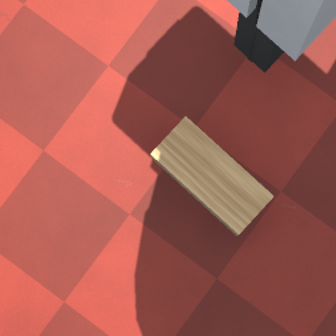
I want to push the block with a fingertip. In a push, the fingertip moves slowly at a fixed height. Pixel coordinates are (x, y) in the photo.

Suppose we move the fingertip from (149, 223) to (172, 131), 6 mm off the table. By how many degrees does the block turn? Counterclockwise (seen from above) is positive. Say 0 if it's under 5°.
-44
